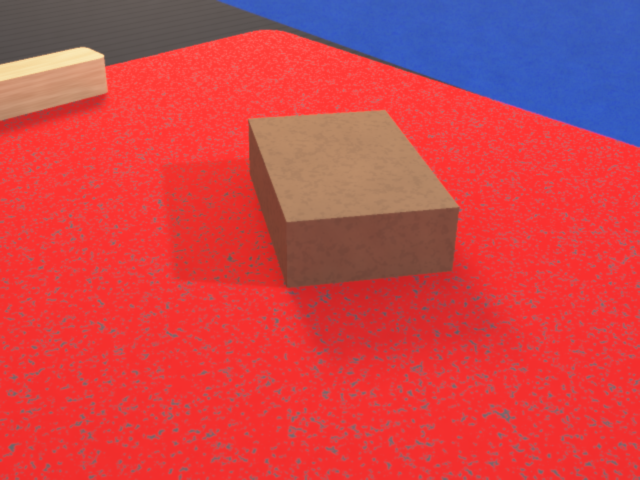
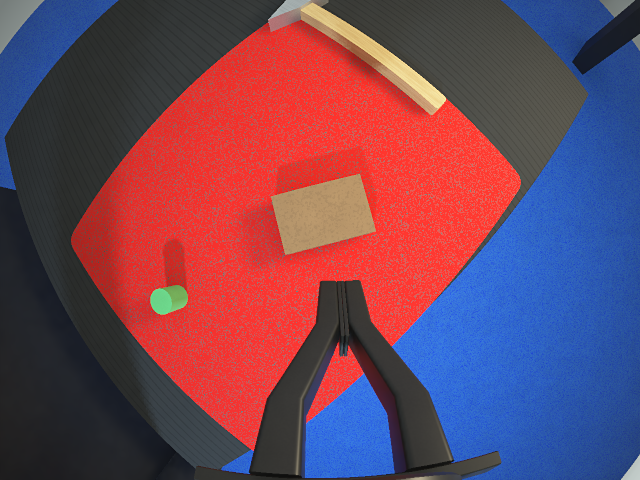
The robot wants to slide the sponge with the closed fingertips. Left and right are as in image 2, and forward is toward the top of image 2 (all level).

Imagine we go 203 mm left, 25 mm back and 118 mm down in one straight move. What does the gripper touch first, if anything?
The cylinder
